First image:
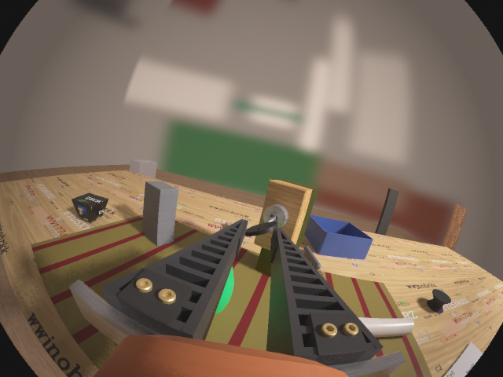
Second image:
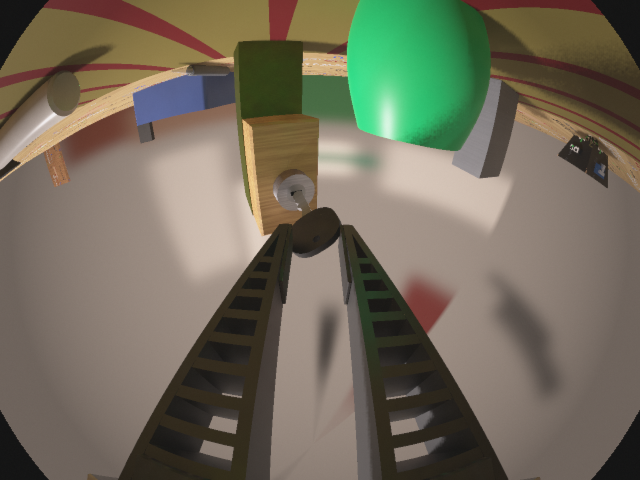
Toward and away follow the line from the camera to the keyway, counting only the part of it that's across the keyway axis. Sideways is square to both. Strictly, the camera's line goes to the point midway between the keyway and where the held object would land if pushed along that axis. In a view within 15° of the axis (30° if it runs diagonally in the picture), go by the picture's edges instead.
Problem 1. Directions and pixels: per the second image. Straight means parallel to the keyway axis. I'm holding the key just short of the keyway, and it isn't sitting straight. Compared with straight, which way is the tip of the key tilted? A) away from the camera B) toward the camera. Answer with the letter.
A
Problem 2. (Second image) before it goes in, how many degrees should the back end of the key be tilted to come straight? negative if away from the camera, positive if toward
-5°
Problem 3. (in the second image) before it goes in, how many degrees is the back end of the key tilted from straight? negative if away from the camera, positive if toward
+5°
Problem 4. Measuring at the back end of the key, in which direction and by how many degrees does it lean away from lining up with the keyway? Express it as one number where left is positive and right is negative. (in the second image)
+7°
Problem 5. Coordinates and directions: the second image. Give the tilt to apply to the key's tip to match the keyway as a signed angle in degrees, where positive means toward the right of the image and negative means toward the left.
-7°
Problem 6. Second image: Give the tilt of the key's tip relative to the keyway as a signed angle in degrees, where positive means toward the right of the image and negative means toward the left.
+7°
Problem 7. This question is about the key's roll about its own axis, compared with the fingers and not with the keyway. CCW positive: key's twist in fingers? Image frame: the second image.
+30°
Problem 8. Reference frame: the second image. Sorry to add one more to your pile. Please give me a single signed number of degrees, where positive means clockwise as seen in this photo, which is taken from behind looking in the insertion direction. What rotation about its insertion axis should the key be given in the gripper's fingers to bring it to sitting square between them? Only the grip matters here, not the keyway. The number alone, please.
30
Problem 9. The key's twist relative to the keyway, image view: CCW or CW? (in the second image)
CCW
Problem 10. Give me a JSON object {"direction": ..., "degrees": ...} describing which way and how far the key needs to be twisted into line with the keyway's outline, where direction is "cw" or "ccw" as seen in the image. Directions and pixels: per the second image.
{"direction": "cw", "degrees": 30}
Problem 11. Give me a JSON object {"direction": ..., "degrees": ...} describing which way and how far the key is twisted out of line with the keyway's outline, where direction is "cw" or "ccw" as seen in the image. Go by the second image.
{"direction": "ccw", "degrees": 30}
